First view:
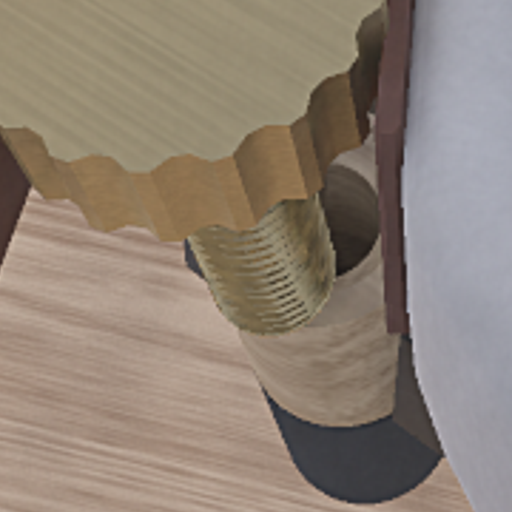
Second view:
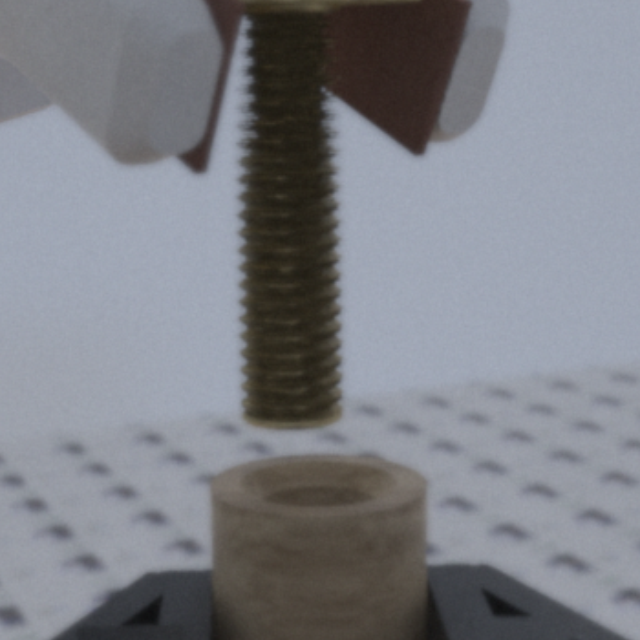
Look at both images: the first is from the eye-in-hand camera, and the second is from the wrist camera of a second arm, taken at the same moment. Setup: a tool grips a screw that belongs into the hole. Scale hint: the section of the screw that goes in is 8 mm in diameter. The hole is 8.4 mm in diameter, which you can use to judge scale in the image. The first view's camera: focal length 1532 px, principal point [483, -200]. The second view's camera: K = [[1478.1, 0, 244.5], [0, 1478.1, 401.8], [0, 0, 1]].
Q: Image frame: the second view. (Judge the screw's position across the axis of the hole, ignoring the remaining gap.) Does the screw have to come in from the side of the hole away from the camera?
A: Yes

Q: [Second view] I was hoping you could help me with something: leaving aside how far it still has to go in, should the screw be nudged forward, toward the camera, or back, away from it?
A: forward

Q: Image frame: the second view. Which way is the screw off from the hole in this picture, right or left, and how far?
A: Left, 1.9 mm

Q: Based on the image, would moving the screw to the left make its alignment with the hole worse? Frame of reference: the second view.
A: Yes

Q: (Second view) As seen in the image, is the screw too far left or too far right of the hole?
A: Too far left
